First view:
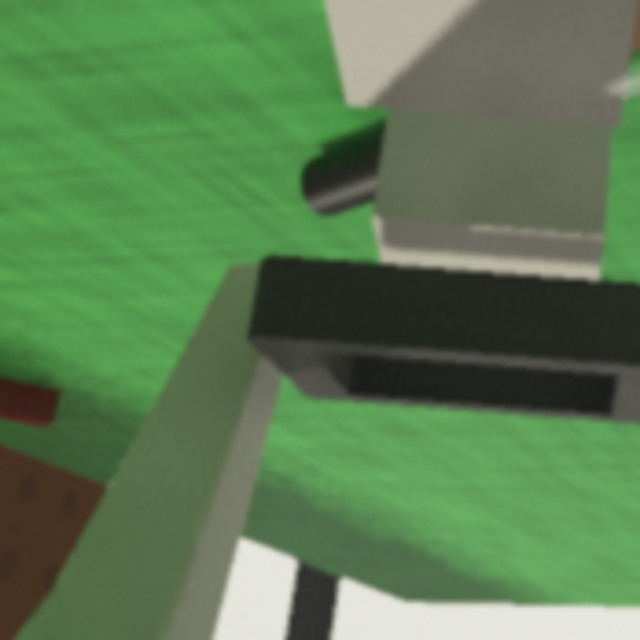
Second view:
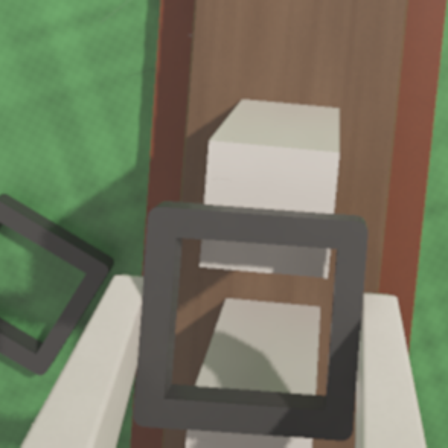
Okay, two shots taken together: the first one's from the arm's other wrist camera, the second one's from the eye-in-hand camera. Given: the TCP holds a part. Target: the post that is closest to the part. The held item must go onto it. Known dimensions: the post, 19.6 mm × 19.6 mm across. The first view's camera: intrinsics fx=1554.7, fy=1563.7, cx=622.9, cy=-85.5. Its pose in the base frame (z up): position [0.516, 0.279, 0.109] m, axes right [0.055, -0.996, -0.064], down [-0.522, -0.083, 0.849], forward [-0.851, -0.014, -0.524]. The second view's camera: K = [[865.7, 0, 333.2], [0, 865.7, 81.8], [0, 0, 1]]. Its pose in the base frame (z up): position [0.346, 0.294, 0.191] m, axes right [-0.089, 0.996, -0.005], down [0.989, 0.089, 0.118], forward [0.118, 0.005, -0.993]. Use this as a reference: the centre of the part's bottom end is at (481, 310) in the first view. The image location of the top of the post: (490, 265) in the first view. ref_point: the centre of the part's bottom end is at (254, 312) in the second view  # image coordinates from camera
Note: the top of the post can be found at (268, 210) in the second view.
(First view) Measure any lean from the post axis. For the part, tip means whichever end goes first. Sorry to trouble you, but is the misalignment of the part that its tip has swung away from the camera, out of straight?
No
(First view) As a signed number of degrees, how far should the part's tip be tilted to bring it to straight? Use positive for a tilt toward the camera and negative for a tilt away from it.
-6.5°
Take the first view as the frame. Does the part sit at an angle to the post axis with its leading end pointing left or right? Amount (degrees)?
0.4 deg left
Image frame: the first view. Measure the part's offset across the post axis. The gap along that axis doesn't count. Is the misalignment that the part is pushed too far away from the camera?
No
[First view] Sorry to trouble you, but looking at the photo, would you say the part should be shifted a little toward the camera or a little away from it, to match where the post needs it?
away
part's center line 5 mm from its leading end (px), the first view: (474, 375)
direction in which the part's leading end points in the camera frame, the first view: [0.07, -0.90, 0.42]
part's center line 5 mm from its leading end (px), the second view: (251, 322)
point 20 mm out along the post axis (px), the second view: (256, 251)
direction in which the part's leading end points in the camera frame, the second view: [0.00, 0.00, 1.00]
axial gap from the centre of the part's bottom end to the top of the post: 8 mm
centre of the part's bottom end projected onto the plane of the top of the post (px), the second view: (259, 292)
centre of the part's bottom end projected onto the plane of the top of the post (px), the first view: (492, 212)
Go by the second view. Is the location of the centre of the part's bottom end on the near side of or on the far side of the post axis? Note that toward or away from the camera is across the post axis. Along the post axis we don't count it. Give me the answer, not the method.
far side
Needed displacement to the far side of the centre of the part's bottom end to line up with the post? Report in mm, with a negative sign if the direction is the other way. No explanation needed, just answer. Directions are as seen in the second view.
-13
